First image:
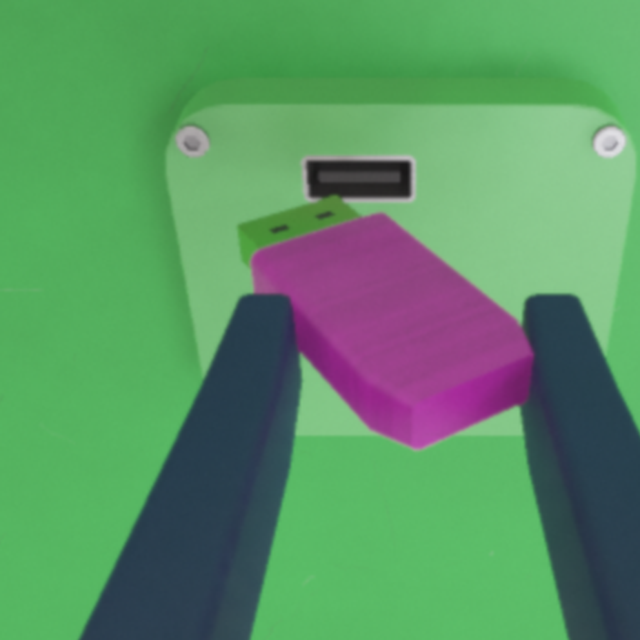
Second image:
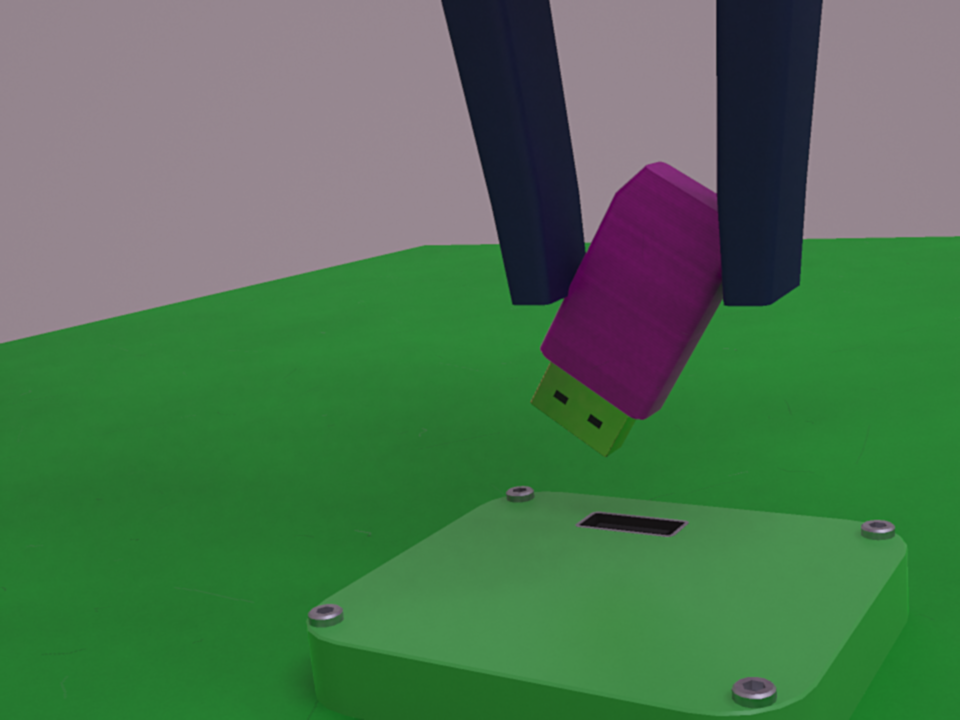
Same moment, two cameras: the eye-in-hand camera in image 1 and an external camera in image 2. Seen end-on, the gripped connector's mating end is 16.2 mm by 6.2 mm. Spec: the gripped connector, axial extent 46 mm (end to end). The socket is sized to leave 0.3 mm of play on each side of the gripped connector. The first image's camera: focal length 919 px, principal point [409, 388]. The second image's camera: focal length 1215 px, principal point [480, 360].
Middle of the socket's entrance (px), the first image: [359, 179]
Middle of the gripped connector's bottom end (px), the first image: [289, 227]
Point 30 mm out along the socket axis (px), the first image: [349, 281]
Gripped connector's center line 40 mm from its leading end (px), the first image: [445, 374]
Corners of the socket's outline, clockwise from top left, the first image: [305, 159], [411, 159], [411, 198], [308, 198]
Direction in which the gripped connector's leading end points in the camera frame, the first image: [-0.54, -0.54, 0.64]
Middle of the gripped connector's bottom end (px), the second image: [575, 425]
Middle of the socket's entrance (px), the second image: [631, 524]
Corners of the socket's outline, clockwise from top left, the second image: [577, 525], [595, 512], [686, 522], [669, 536]
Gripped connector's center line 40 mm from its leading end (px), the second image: [680, 224]
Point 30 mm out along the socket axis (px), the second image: [618, 349]
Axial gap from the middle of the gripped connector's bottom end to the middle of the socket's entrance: 16 mm
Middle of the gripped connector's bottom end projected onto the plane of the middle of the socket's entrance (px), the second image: [582, 517]
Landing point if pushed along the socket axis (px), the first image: [299, 176]
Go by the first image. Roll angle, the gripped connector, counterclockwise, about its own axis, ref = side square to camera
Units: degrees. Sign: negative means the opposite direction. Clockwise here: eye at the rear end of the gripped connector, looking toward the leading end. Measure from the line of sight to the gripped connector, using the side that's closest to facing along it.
-36
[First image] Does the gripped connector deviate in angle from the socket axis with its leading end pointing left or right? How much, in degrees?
Left, 32 deg
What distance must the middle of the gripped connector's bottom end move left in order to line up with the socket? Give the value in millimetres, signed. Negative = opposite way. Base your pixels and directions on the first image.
-9
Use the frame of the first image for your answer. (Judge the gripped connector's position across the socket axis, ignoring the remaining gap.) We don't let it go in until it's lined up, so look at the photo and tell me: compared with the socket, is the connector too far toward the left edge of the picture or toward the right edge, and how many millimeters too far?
Toward the left edge, 9 mm
